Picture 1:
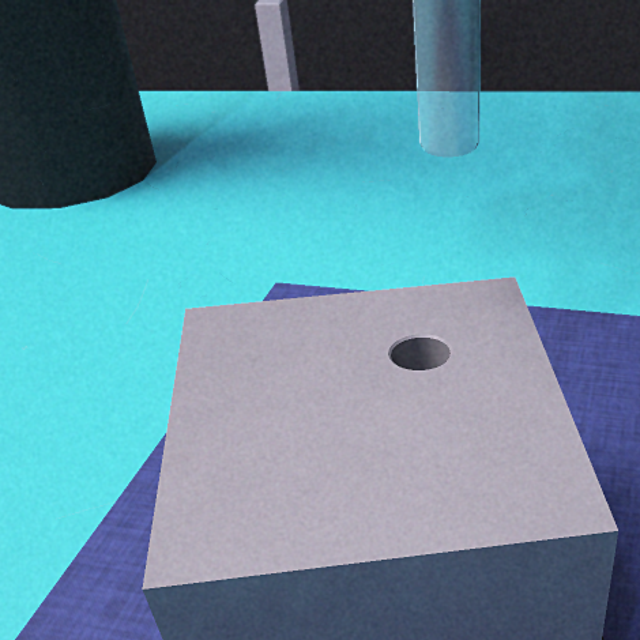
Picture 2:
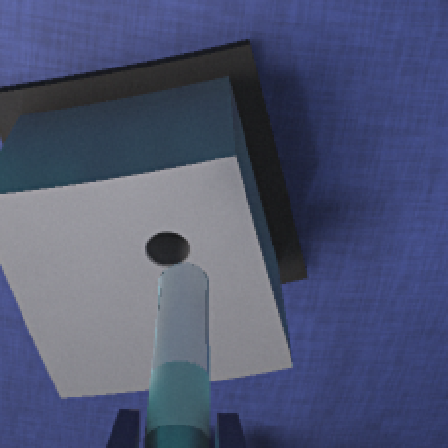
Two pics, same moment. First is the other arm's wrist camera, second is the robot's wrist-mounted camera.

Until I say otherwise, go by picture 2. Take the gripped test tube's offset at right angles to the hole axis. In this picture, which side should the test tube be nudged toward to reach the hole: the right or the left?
It should be nudged toward the left.

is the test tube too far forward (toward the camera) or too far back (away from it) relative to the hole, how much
too far forward, 15.4 mm

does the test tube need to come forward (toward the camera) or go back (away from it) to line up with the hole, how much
back, 15.4 mm
